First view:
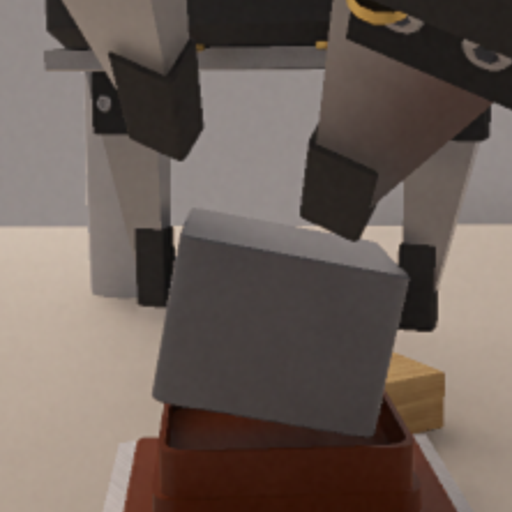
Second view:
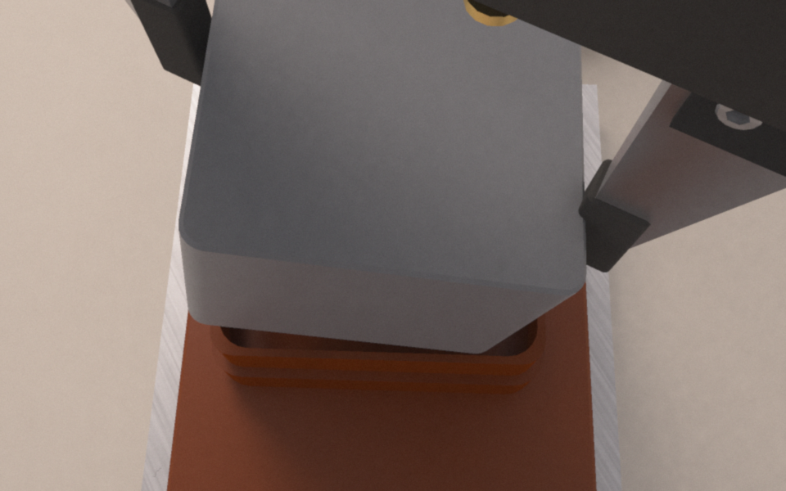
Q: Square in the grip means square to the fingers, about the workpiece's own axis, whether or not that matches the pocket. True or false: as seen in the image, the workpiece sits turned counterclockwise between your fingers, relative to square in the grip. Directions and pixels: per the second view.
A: True
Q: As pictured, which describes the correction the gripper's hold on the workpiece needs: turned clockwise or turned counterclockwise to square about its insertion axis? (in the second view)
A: It needs to be turned clockwise.
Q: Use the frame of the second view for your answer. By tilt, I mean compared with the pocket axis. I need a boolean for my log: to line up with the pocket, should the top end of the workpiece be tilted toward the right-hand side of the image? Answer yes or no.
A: no
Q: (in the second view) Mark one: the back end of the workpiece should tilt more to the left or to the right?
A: left
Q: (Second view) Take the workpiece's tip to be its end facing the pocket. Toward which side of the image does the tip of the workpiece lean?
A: Left
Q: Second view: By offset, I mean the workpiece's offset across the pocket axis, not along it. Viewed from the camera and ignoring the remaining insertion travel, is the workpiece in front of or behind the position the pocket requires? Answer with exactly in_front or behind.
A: in_front
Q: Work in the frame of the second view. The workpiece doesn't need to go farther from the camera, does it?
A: Yes, it does.
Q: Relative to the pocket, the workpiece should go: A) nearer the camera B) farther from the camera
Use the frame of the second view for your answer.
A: B
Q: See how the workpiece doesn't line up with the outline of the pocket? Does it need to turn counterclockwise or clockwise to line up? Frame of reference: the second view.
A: counterclockwise
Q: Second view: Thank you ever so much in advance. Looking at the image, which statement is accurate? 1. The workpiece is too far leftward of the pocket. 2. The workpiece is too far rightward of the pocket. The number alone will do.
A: 1
